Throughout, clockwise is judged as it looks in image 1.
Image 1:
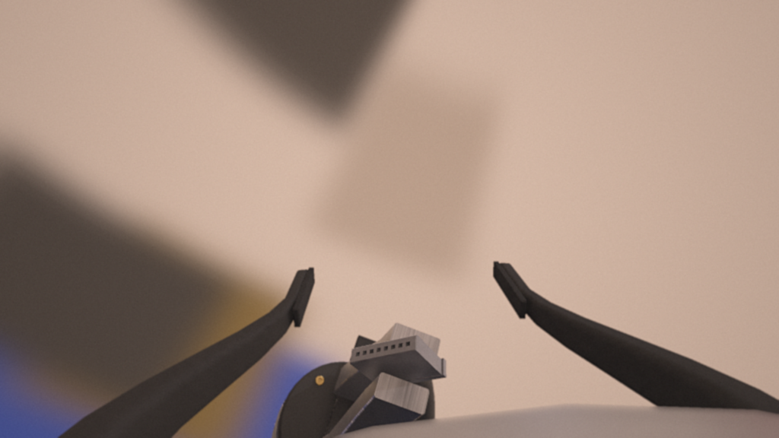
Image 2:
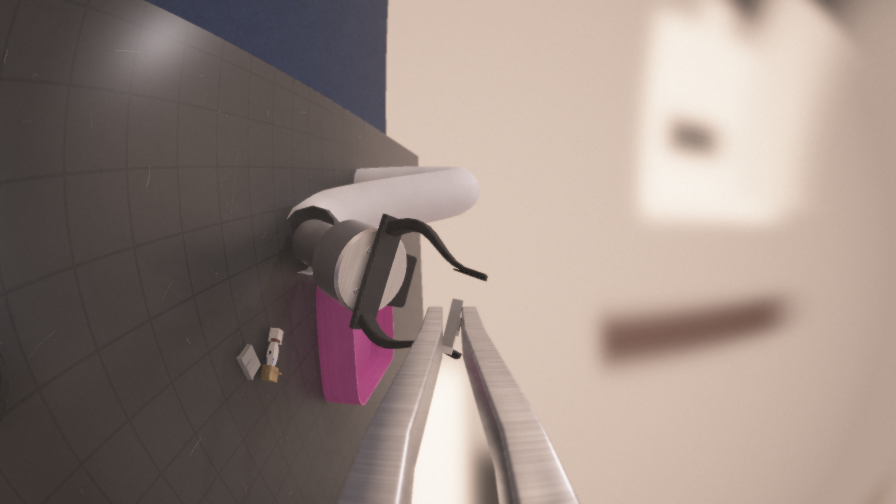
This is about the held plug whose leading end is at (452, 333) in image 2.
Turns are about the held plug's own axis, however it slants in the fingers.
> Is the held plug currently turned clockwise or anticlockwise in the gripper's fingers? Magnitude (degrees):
13° anticlockwise

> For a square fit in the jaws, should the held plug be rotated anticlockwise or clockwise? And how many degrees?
13° clockwise
